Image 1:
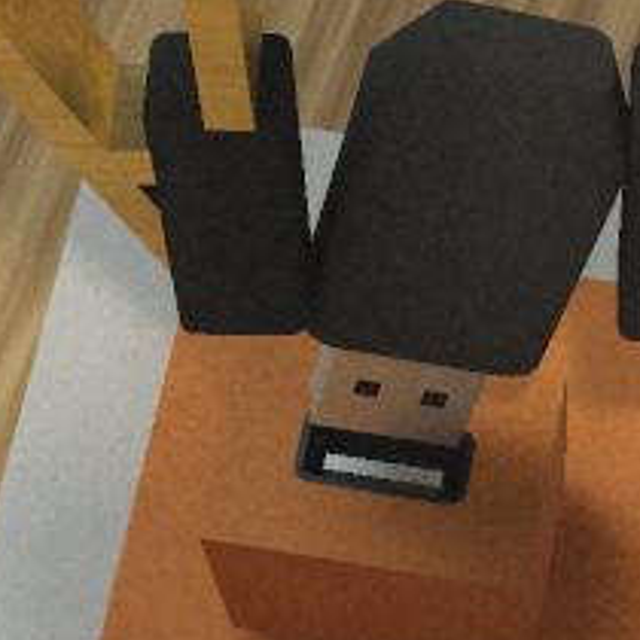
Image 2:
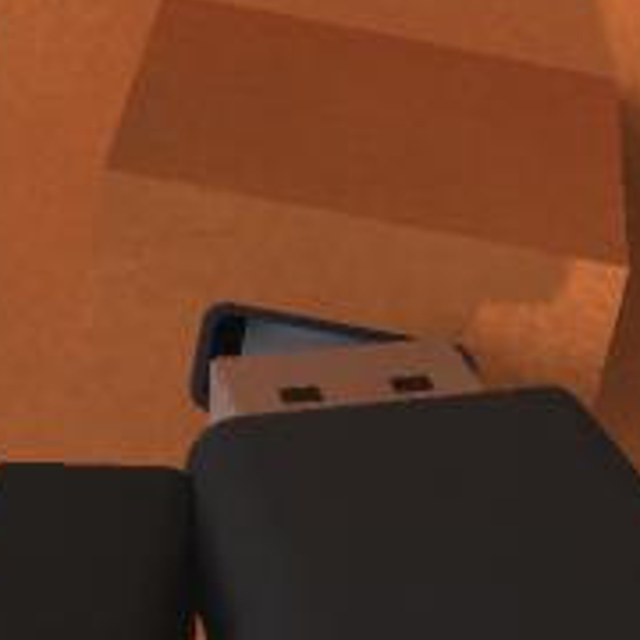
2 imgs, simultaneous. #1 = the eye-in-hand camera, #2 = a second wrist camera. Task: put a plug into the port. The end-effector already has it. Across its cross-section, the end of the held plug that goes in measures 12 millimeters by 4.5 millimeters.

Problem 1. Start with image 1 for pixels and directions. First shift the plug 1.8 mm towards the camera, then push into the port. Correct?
Not yet. Tilt the plug's tail end 18.6 deg left and 9.7 deg towards the camera, pivoting on its leading end. Turn it 9.4 deg clockwise, as seen from its tail end. Then make that move, and slide it straight in.
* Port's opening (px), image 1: (384, 455)
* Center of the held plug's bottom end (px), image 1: (384, 414)
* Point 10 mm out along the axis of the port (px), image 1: (375, 401)
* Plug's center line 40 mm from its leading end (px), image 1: (525, 46)
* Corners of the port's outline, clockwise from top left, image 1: (313, 413), (468, 438), (456, 498), (300, 473)
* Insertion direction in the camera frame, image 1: [0.01, 0.29, 0.96]
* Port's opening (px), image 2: (332, 378)
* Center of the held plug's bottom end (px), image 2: (330, 389)
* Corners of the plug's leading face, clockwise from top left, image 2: (208, 357), (448, 334), (448, 421), (209, 446)
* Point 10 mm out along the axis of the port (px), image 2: (315, 502)
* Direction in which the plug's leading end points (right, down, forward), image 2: [-0.27, -0.13, 0.95]
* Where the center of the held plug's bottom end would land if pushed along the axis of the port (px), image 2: (336, 347)
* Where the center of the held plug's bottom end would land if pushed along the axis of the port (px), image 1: (387, 434)
